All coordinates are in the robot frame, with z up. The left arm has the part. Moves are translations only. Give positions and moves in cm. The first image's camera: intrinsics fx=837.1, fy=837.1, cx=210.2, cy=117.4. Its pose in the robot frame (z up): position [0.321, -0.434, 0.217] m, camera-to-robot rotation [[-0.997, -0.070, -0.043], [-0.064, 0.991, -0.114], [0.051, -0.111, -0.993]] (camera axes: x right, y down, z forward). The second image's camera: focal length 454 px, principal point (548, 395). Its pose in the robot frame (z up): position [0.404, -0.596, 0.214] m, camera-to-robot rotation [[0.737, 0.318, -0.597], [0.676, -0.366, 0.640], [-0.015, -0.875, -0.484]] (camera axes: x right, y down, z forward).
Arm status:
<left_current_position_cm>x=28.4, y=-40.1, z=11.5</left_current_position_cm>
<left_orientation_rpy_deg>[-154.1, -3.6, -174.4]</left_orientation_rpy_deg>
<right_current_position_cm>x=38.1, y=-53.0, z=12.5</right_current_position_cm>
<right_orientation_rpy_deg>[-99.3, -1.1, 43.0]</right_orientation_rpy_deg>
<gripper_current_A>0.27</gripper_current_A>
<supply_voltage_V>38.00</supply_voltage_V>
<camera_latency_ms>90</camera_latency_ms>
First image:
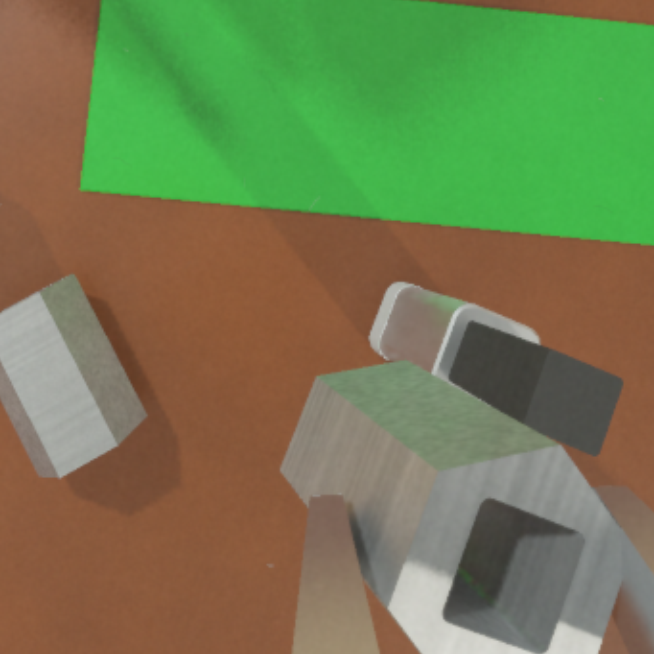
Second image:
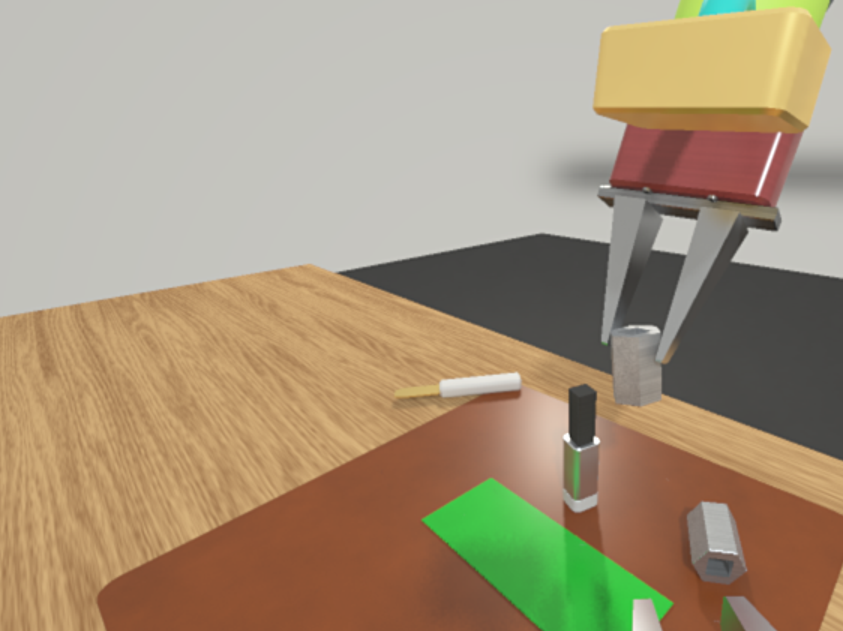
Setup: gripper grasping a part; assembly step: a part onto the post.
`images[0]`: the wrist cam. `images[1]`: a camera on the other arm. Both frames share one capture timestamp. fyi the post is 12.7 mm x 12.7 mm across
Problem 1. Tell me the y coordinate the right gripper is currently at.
-53.0 cm
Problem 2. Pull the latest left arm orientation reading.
[-154.1, -3.6, -174.4]
